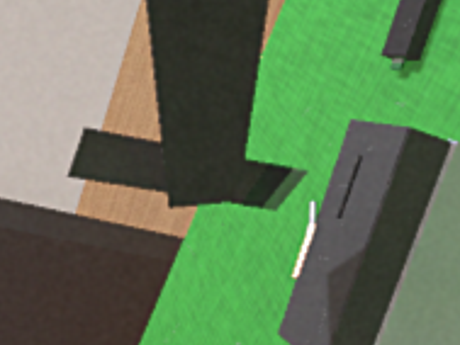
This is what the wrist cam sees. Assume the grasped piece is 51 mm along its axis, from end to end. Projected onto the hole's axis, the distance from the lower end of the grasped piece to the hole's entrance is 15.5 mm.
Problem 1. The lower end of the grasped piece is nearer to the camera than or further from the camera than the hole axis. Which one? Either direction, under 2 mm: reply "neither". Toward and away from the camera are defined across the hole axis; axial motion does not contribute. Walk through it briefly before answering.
Tip at (290, 191), hole at (349, 187)
Gap along the axis ≈ 15.5 mm
Pushed straight in, it lands at (343, 205)
Its miss has a component of 0.0 px further from the camera
Scale that way ≈ 2.41 px/mm
Offset = 0.0 / 2.41 = 0.0 mm
Answer: neither

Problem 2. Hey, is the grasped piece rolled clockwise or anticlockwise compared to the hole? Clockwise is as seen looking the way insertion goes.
Clockwise
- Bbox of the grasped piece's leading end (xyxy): [275, 170, 308, 211]
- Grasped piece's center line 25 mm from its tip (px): (193, 174)
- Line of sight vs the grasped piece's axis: 59 degrees
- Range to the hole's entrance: 15.5 cm
